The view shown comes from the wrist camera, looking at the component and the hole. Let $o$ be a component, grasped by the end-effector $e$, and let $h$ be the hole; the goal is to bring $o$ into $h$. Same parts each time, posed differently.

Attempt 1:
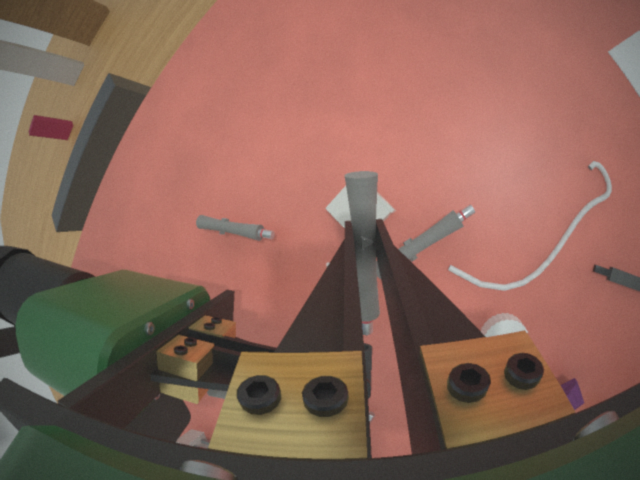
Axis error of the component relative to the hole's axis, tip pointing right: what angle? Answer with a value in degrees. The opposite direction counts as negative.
1

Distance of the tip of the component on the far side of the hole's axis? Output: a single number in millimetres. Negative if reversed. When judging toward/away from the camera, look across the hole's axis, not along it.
0.9

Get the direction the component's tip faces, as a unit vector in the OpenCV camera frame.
[0.09, 0.91, 0.40]

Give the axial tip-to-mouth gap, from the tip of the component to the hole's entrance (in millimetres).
6.3 mm

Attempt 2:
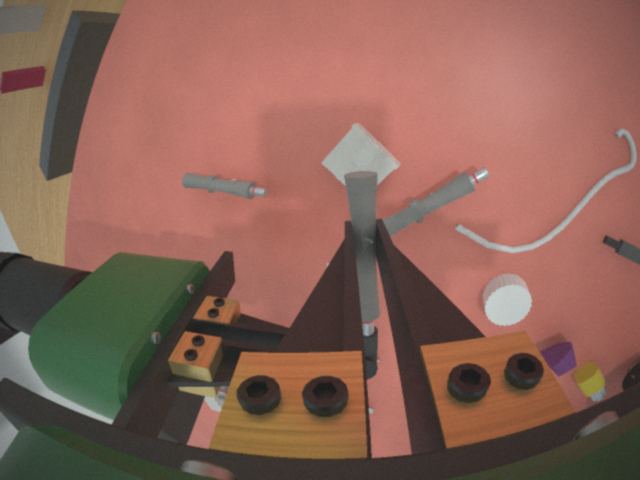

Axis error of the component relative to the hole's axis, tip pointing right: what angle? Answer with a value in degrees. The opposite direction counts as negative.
0

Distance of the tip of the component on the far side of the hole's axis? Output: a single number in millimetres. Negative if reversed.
-1.7

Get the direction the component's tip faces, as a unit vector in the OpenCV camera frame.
[0.10, 0.91, 0.40]

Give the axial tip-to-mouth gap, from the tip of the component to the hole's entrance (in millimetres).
1.4 mm

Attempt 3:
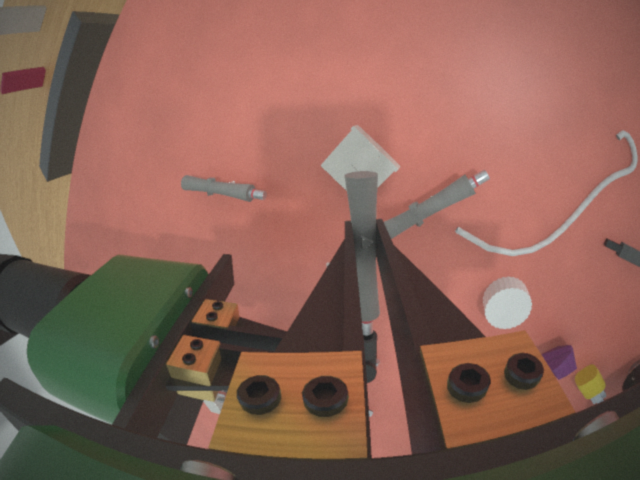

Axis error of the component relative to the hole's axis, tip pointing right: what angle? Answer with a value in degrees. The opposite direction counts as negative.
0

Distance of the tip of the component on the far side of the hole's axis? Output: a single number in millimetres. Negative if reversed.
0.0

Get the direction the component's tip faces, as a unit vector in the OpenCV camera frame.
[0.09, 0.91, 0.40]

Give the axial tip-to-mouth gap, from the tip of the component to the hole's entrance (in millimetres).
2.2 mm

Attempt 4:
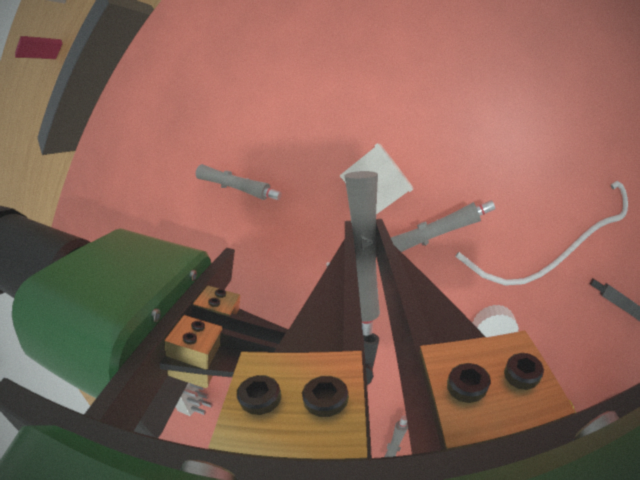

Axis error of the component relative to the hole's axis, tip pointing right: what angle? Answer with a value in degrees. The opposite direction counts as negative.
8

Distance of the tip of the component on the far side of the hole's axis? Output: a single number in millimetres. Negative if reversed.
-2.5

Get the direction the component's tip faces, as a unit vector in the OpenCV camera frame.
[0.09, 0.91, 0.40]

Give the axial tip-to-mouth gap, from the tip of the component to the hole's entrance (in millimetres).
4.9 mm

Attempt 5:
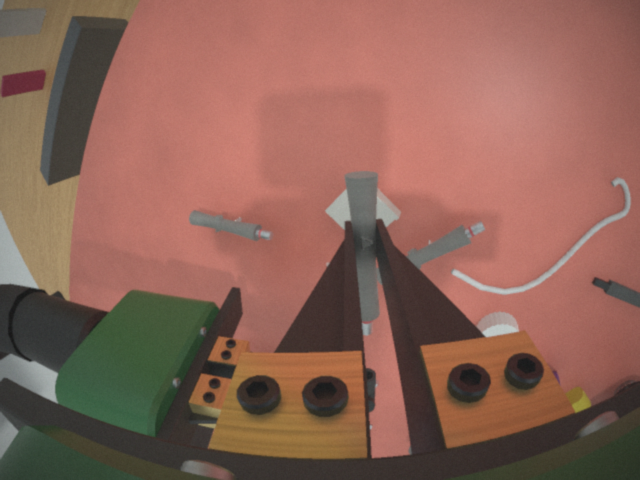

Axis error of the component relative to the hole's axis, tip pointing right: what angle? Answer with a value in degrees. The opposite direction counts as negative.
0

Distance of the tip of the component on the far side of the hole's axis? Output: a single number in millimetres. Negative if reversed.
-0.1

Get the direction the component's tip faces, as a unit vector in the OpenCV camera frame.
[0.09, 0.91, 0.40]

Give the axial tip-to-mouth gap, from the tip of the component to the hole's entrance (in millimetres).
25.8 mm

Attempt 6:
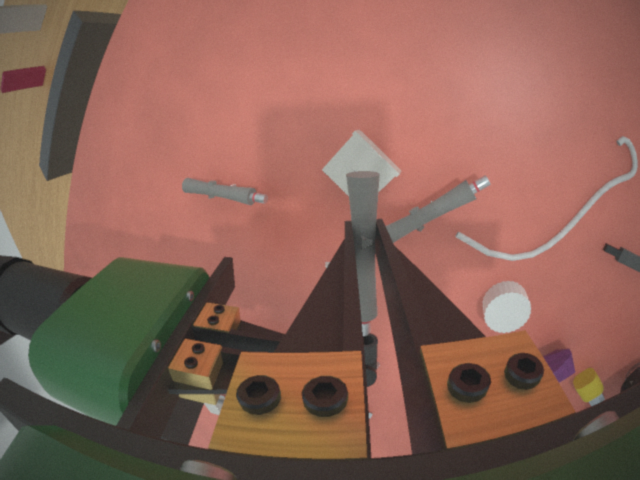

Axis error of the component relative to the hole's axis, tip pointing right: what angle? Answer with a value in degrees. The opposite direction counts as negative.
-1

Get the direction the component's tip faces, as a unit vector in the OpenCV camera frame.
[0.07, 0.91, 0.40]

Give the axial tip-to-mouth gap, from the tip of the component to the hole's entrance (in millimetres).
4.4 mm

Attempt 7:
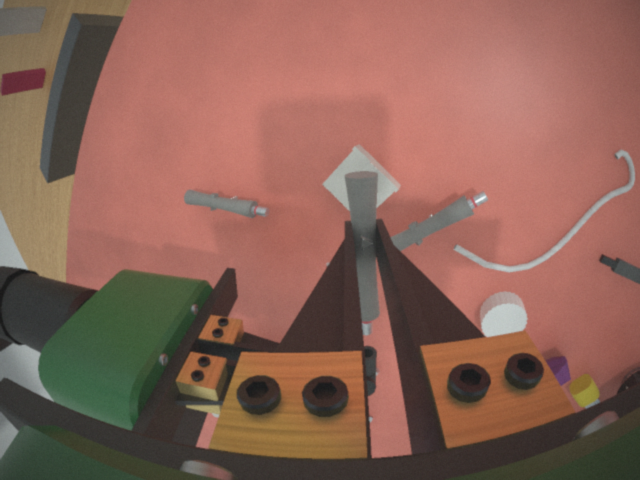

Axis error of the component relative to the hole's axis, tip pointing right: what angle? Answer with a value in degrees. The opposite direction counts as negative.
0

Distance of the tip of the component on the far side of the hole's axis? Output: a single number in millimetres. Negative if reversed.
0.0

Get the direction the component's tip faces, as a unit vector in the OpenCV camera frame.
[0.09, 0.91, 0.40]

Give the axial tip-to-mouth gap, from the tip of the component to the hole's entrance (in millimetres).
11.7 mm

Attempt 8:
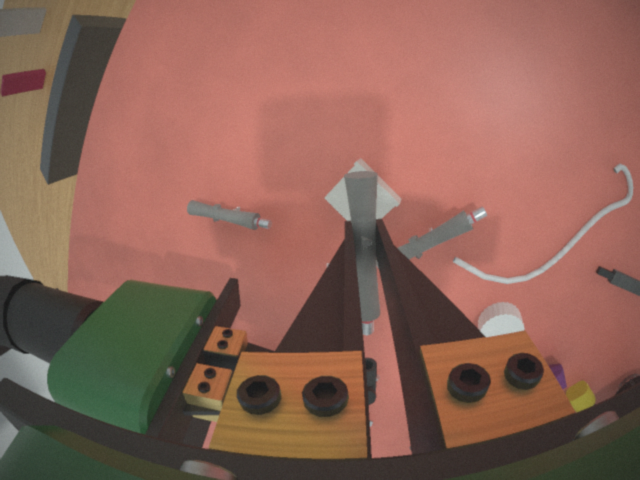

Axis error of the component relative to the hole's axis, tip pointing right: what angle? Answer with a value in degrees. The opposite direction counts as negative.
0

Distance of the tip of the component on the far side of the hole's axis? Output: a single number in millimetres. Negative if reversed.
0.0

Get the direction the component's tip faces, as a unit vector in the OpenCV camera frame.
[0.10, 0.91, 0.40]

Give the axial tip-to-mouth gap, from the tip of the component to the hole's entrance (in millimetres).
18.9 mm
